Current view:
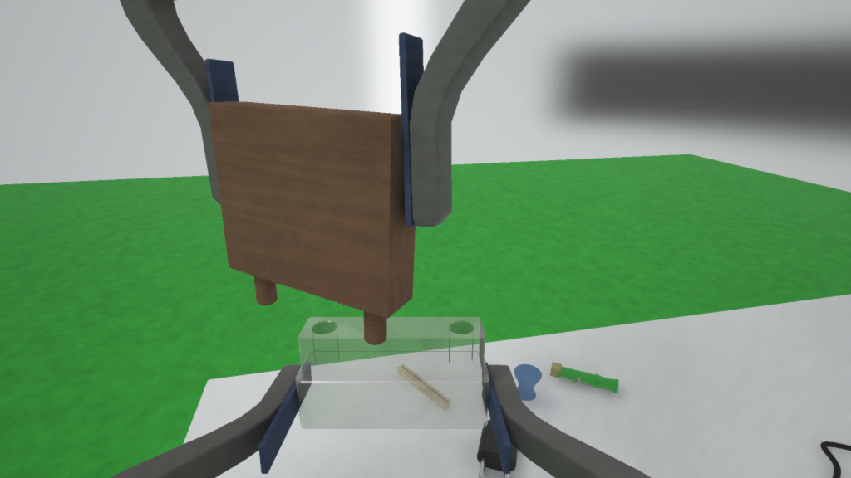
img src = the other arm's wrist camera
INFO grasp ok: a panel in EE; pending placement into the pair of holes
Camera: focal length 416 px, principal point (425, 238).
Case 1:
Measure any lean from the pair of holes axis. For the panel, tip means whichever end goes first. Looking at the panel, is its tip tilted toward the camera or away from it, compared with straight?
away
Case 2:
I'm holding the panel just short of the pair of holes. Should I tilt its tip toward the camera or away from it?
Toward the camera.
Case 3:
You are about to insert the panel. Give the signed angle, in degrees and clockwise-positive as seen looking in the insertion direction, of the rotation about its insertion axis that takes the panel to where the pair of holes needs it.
-27°
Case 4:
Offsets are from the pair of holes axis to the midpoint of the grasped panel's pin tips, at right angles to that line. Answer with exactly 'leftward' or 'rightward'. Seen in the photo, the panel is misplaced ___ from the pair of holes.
leftward
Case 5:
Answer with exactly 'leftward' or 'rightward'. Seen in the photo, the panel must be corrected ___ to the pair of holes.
rightward
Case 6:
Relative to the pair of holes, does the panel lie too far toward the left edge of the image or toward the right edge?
It lies too far toward the left edge.
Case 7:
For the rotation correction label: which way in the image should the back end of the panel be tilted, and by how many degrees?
Left, 2°
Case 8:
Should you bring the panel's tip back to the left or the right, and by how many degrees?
The right, 2°
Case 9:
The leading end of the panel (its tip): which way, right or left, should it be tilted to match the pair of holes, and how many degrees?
Right, 2°
